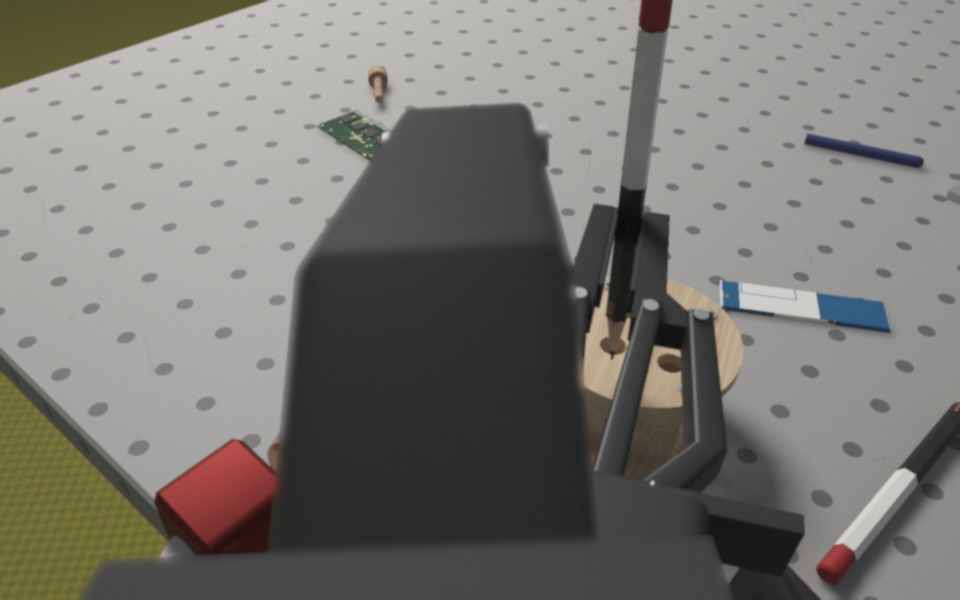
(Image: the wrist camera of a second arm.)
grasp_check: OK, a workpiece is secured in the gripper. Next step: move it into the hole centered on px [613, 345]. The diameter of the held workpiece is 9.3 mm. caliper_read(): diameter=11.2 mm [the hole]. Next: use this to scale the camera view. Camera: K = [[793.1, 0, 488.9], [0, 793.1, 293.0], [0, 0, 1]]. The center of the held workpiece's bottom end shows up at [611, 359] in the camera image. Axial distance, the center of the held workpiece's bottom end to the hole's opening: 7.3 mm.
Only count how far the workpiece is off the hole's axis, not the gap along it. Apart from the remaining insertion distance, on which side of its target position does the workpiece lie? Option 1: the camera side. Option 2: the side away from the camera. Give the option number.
1

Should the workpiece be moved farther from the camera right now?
Yes
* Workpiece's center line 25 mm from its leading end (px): [618, 308]
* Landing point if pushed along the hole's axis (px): [609, 372]
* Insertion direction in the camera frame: [-0.01, 0.77, 0.64]
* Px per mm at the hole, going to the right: 2.4

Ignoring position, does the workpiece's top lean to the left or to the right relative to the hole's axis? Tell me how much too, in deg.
Left, 1 degree
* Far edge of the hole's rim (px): [614, 336]
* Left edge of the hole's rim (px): [599, 343]
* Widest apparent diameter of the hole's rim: 27 px
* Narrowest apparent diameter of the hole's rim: 18 px

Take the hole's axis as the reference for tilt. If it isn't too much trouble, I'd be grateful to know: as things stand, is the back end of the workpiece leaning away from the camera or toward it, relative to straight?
Away

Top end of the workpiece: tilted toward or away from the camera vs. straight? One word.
away
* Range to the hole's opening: 33.5 cm
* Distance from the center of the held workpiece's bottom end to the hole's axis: 0.0158 m
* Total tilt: 4 degrees
